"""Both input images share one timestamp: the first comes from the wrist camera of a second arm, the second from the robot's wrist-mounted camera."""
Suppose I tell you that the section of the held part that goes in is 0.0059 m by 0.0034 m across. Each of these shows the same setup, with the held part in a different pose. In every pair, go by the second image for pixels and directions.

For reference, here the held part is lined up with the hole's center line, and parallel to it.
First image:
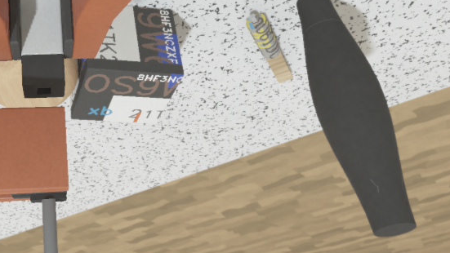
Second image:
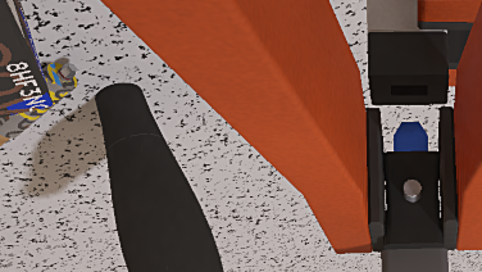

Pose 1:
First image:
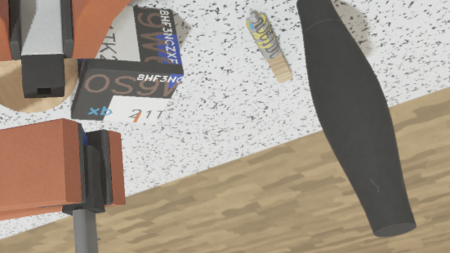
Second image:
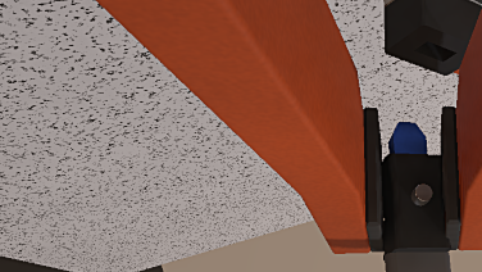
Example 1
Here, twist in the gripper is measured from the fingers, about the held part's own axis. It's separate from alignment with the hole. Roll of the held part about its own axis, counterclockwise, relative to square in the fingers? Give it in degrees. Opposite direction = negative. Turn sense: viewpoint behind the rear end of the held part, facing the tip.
-17
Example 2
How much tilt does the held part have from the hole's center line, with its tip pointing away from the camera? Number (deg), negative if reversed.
-4

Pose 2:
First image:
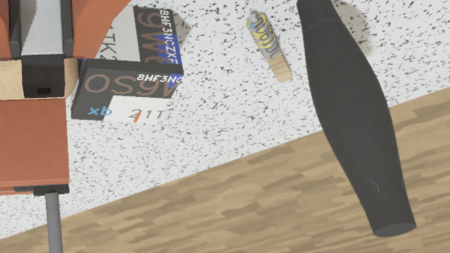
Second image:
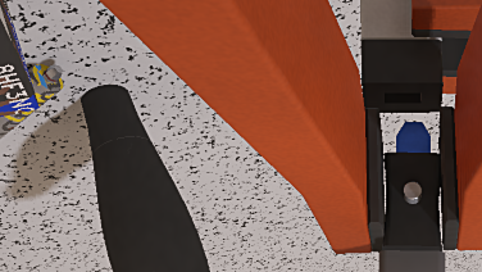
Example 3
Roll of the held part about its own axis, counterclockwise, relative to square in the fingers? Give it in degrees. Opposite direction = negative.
0
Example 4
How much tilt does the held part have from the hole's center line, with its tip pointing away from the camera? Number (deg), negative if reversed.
-2

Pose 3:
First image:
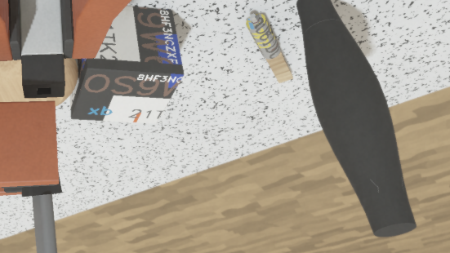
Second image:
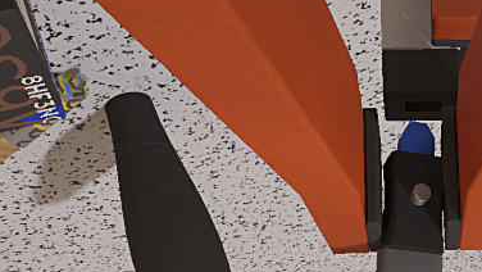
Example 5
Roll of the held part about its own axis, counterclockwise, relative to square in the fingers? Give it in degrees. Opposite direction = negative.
-14
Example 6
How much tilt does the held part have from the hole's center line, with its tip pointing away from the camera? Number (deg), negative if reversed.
-3
